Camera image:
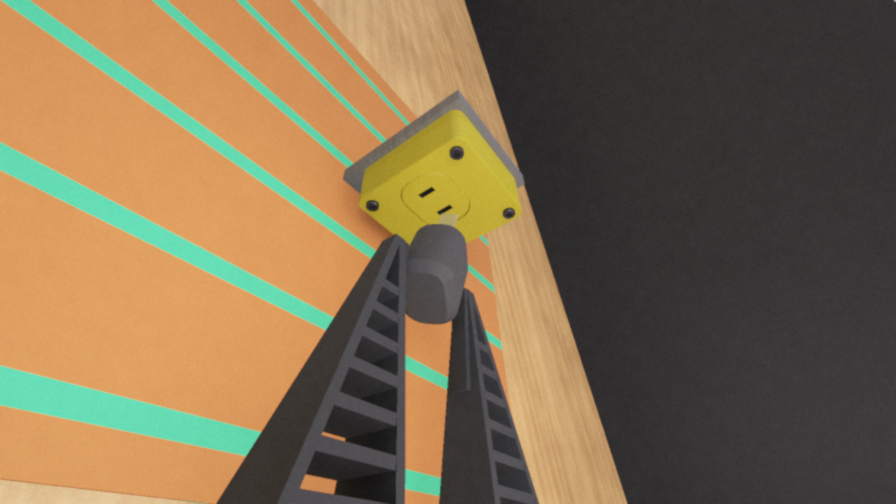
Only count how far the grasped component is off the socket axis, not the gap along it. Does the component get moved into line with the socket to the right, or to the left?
left

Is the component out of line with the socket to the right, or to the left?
right

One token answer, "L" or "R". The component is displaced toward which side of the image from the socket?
R

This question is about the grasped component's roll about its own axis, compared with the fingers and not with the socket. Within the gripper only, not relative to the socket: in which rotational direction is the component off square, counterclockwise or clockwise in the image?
Clockwise

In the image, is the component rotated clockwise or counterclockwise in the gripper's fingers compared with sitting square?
clockwise

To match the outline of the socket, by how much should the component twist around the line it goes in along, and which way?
Anticlockwise, 30°.

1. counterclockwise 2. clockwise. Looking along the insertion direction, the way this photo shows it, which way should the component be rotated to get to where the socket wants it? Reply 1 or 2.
1

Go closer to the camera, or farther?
Farther.

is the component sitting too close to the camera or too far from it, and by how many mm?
too close to the camera, 1.5 mm

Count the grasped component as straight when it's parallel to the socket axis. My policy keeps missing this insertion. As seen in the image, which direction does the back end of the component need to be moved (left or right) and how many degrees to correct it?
Right, 12 degrees

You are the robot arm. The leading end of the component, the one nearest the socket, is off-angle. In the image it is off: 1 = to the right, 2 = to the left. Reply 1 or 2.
1

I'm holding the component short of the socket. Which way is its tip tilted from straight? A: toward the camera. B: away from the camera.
B
